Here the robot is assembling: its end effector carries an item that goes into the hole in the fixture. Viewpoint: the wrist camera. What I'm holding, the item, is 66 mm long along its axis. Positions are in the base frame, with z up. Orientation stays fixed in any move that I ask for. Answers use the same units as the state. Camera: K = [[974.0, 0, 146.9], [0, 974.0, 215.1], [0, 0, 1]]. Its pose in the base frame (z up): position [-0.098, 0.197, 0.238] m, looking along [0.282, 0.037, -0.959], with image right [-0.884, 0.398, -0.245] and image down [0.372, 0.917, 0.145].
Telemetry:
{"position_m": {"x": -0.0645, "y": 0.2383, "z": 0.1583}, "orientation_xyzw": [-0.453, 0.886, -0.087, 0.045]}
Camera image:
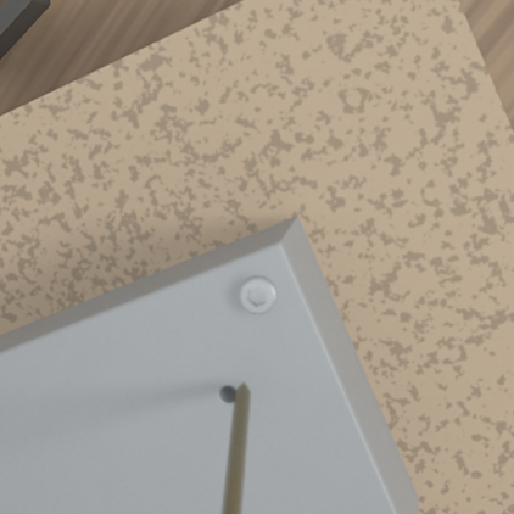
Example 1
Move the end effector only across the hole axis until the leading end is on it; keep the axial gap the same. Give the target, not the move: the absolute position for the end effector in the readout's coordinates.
{"x": -0.0617, "y": 0.2392, "z": 0.1583}
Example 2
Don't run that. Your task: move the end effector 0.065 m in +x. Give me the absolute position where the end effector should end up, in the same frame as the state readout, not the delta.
{"x": 0.0005, "y": 0.2383, "z": 0.1583}
